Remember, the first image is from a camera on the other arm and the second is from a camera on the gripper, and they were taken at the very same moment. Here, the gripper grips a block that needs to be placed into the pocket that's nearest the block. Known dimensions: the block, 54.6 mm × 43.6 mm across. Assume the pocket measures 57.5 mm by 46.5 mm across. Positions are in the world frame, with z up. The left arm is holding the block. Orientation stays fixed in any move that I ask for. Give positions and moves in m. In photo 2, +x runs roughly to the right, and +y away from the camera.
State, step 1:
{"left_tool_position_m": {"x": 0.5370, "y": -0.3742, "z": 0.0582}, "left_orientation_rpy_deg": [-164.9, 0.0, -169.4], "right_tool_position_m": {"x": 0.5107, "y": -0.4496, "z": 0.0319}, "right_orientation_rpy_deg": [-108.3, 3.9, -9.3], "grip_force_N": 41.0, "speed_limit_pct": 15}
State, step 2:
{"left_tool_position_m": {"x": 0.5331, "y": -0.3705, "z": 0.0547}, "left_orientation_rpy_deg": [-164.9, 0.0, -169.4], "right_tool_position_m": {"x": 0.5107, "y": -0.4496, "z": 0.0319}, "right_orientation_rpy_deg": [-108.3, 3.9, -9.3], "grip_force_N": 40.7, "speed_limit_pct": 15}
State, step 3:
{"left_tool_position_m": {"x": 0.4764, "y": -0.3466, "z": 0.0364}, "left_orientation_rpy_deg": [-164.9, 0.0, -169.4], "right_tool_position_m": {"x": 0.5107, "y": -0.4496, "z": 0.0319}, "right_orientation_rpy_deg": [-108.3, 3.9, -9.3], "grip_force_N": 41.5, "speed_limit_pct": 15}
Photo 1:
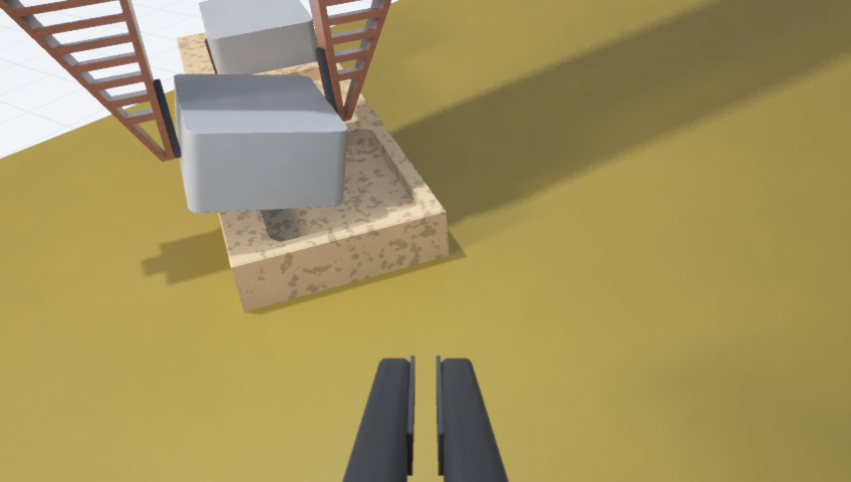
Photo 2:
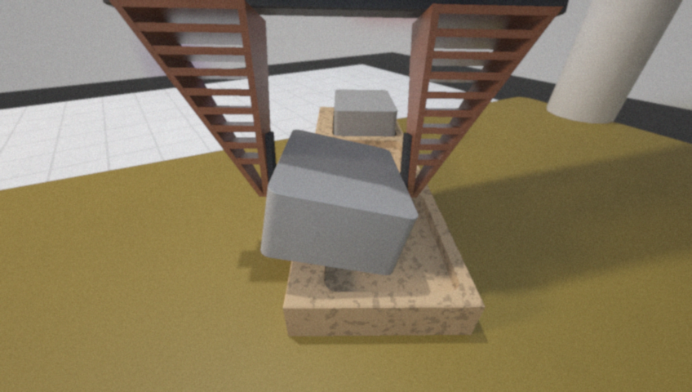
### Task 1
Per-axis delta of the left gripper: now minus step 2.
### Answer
{"x": -0.0567, "y": 0.0239, "z": -0.0183}

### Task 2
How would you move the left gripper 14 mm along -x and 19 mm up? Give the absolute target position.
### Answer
{"x": 0.4624, "y": -0.3466, "z": 0.0554}

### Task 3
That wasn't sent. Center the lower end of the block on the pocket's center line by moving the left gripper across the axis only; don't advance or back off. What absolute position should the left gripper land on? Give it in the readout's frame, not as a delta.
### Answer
{"x": 0.4976, "y": -0.3429, "z": 0.0364}
